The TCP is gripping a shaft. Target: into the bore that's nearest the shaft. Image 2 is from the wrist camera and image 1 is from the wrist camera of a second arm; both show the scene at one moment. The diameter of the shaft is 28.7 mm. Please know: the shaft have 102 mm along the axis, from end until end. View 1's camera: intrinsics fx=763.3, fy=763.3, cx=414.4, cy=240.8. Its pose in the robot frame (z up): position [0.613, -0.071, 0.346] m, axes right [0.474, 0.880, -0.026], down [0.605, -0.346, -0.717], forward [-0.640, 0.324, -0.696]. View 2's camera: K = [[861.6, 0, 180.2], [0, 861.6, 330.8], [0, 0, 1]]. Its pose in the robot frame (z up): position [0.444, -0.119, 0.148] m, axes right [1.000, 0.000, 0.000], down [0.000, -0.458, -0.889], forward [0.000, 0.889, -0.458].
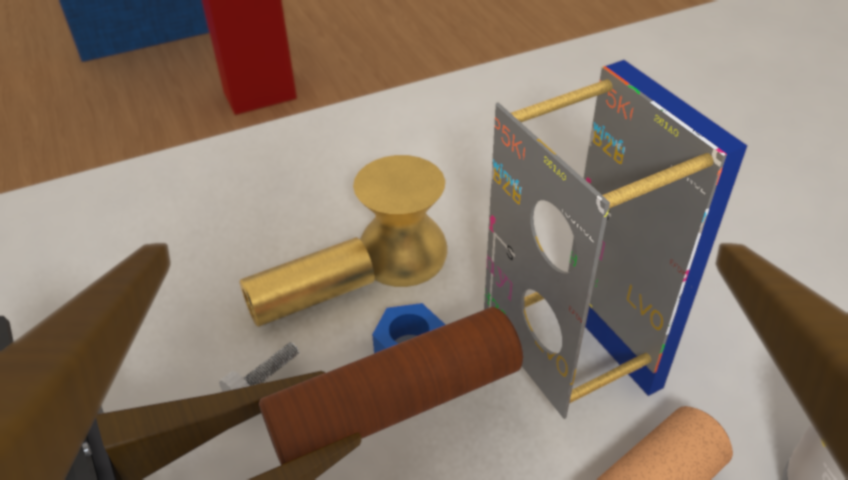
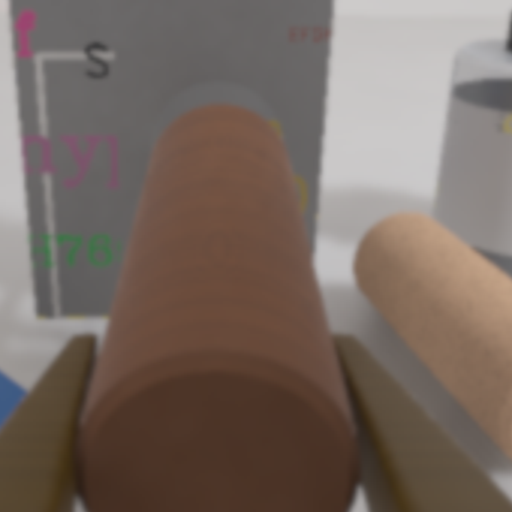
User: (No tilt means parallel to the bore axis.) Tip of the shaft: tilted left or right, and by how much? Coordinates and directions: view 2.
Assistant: Right by 3°
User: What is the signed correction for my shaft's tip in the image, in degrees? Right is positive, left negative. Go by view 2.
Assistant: -3°
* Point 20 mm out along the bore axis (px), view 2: (220, 176)
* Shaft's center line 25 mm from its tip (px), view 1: (453, 360)
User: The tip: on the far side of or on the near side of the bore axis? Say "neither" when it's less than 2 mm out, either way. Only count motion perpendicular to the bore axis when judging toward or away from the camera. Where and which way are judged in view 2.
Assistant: neither
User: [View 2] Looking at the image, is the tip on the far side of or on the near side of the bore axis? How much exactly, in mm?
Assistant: 0.2 mm to the far side
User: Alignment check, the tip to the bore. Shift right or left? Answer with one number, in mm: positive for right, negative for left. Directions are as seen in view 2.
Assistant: 0.1
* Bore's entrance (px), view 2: (216, 149)
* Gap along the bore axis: 17.2 mm
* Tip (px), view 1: (506, 337)
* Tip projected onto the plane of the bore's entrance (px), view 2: (216, 150)
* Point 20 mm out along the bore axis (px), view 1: (501, 340)
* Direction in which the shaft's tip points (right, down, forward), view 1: [0.90, -0.32, 0.29]
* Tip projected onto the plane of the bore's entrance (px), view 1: (540, 322)
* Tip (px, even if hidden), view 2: (219, 173)
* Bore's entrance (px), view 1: (541, 321)
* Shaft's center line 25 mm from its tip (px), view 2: (219, 215)
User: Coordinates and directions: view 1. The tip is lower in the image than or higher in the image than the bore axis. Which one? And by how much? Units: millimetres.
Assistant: 0.1 mm lower
